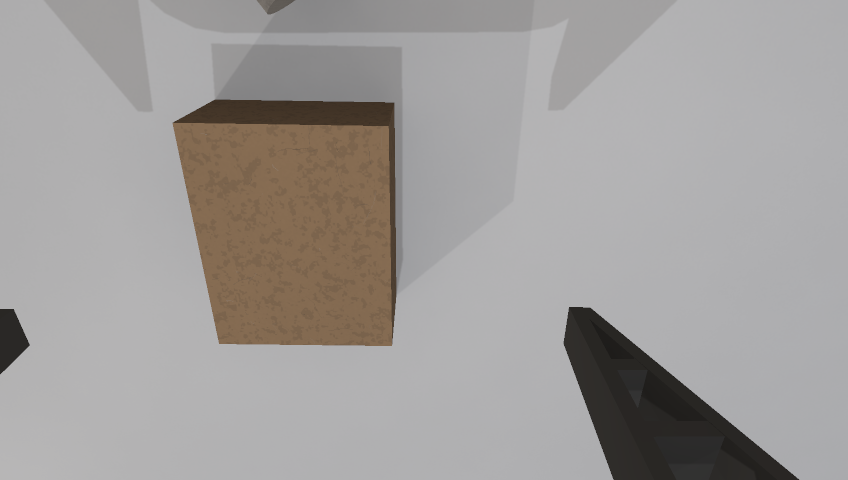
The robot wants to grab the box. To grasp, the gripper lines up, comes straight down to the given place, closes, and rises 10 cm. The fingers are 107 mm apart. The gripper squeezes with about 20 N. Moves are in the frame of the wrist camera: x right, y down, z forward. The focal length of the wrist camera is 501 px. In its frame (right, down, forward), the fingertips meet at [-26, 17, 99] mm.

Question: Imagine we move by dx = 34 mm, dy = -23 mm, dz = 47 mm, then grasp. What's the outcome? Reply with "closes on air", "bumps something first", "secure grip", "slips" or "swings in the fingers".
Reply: bumps something first

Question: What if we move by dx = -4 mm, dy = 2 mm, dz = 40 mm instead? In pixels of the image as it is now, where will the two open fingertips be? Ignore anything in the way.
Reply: [122, 310] and [510, 309]

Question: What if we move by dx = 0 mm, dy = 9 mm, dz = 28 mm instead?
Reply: [110, 342] and [534, 341]

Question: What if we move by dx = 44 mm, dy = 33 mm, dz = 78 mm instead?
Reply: [323, 382] and [627, 381]
